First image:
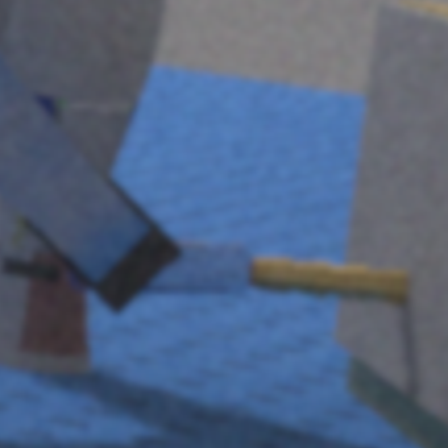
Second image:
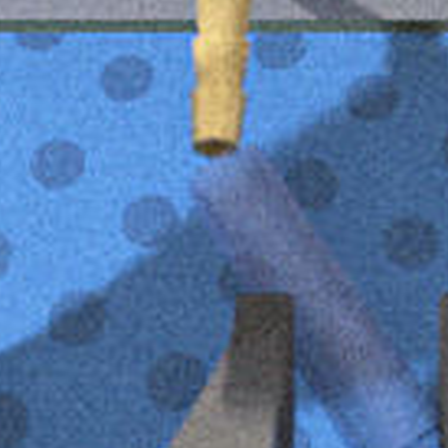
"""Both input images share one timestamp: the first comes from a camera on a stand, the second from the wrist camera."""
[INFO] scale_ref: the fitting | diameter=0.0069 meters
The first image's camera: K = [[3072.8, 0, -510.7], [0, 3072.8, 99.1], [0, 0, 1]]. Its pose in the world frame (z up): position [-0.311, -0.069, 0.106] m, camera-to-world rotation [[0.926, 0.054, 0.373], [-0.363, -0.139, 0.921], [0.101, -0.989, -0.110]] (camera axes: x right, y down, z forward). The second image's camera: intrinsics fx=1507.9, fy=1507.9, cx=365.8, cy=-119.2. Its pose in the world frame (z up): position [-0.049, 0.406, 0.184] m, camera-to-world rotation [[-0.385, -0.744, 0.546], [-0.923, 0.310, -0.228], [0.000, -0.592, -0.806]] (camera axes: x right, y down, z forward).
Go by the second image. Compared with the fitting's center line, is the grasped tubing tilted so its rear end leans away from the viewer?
No
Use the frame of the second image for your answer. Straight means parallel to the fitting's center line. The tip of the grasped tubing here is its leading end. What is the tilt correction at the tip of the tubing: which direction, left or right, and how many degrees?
Right, 33°
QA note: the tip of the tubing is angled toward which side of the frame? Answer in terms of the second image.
Left
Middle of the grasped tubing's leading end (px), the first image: [236, 268]
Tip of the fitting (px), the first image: [252, 272]
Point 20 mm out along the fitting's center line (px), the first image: [142, 261]
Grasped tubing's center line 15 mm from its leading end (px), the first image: [177, 267]
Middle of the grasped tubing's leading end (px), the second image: [224, 171]
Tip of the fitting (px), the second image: [215, 148]
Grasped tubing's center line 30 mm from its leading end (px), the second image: [371, 395]
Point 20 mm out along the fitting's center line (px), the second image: [204, 320]
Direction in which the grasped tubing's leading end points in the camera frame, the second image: [-0.55, -0.66, 0.51]
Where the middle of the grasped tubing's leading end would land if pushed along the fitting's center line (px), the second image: [225, 146]
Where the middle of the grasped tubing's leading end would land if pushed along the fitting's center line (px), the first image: [254, 270]
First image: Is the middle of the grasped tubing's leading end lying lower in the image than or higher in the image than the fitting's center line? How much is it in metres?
Higher, 0.0004 m
